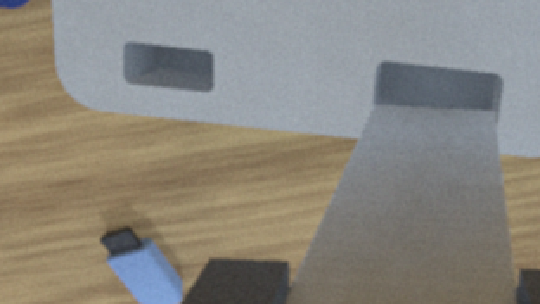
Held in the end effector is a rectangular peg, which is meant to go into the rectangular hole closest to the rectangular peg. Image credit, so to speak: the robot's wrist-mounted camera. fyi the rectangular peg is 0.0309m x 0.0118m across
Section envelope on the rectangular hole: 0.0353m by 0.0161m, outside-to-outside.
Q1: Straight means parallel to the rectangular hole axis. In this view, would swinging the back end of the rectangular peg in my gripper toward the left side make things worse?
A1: Yes
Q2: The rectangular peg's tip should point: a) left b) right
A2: a
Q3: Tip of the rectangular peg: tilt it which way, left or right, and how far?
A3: 2° to the left
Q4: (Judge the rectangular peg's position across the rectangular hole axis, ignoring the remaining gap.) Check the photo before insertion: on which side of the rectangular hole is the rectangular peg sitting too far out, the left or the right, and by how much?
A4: The left, 1 mm
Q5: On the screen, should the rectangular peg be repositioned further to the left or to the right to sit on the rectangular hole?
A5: It should be repositioned further to the right.
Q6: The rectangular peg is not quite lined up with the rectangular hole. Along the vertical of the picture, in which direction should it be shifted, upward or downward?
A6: Upward
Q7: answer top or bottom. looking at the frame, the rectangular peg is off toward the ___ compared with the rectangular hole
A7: bottom
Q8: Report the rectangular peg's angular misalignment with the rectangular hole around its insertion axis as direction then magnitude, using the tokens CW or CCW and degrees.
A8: CCW 4
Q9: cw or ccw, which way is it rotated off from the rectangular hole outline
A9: ccw
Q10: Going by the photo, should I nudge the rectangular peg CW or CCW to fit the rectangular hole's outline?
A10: Nudge it 4° CW.
